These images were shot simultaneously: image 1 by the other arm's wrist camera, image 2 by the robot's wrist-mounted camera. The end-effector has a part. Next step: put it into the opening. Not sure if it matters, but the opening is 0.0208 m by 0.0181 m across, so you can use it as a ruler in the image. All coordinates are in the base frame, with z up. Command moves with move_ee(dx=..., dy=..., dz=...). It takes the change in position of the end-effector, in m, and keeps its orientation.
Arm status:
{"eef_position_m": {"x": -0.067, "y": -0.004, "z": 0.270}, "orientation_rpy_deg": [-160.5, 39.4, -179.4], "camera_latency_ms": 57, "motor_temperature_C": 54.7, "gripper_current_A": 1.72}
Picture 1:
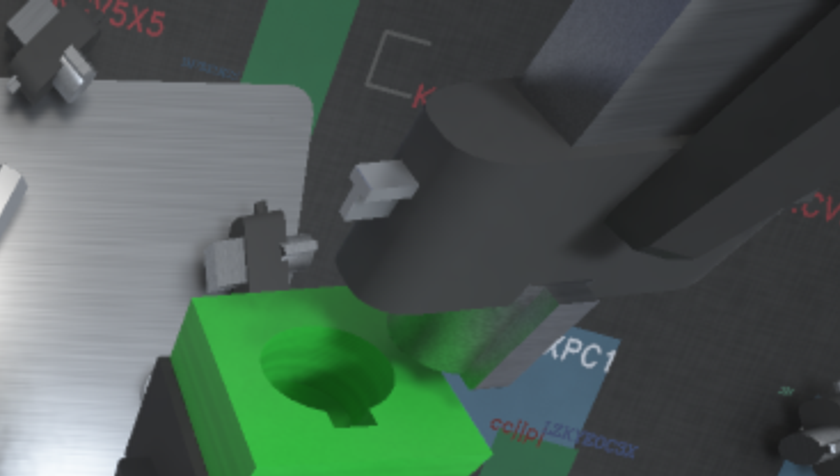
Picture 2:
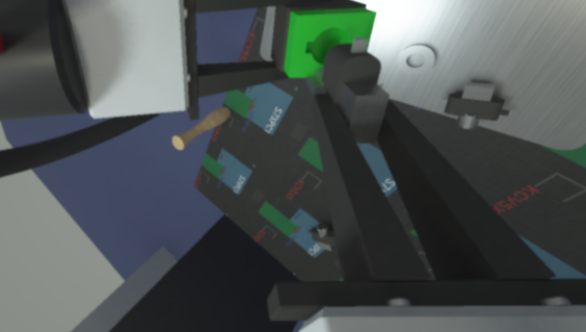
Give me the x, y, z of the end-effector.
{"x": -0.067, "y": -0.004, "z": 0.270}
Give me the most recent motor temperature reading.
54.7 C
